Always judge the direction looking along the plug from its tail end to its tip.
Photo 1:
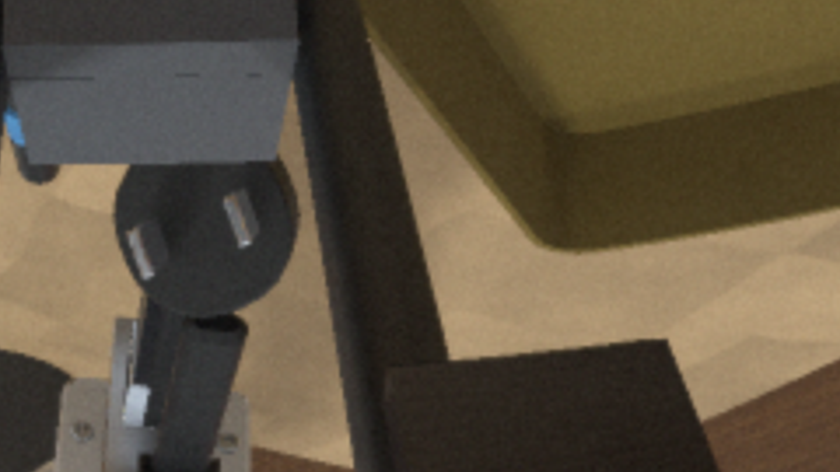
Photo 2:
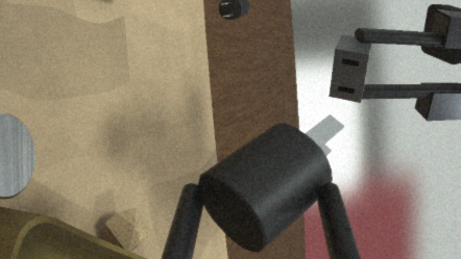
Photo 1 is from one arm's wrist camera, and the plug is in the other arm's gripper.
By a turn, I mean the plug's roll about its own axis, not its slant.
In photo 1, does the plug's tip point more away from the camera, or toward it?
toward
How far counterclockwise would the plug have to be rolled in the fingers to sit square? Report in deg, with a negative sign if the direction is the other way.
15
